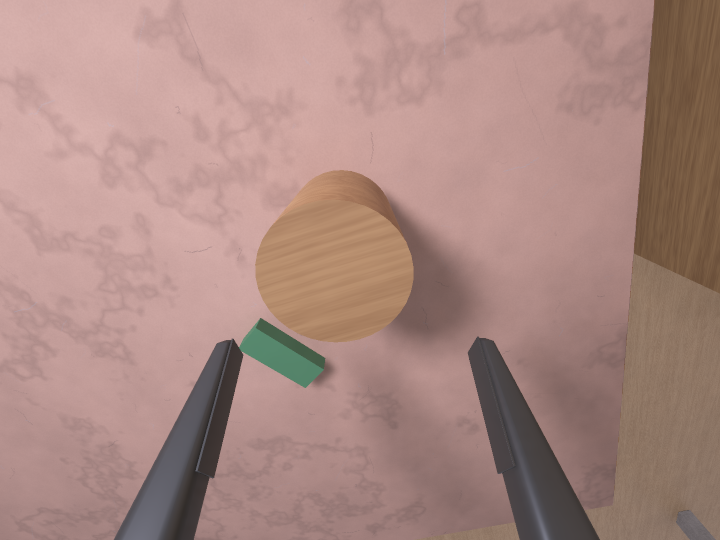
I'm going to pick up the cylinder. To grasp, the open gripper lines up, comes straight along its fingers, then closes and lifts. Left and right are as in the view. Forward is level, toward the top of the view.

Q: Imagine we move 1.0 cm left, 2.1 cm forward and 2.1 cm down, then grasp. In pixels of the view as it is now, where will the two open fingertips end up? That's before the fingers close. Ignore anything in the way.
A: [223, 276] and [440, 275]

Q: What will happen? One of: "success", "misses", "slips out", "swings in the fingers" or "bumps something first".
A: success

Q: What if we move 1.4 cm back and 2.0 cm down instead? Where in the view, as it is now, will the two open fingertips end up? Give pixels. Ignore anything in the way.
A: [257, 342] and [453, 340]

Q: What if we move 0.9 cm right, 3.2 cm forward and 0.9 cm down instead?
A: [256, 262] and [500, 260]

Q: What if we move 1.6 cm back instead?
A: [245, 378] and [466, 376]

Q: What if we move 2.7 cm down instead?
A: [258, 309] and [452, 308]

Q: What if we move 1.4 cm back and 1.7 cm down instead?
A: [255, 348] and [455, 346]

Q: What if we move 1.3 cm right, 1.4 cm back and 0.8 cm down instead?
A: [281, 360] and [491, 358]

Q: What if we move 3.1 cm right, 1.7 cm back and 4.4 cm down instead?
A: [328, 319] and [497, 317]
